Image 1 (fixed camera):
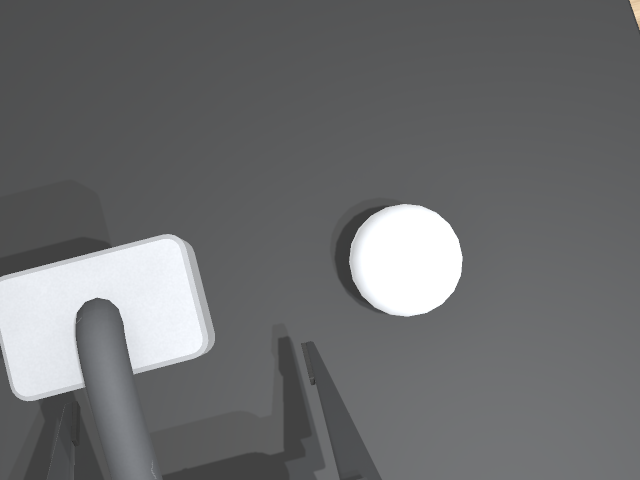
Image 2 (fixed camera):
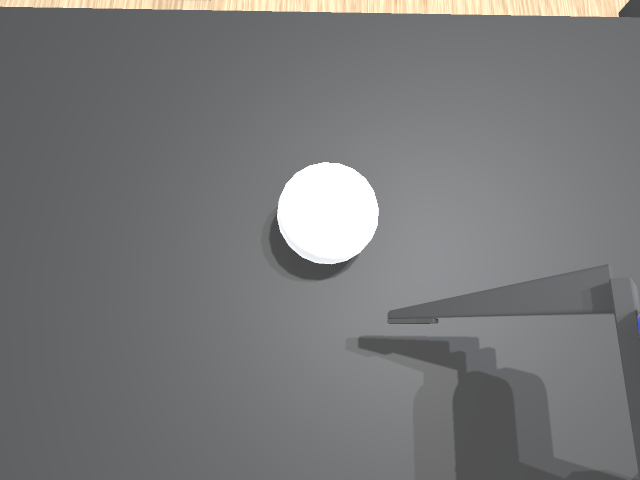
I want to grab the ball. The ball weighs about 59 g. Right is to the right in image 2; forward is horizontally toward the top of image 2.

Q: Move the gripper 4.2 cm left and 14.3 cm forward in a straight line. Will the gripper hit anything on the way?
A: Yes
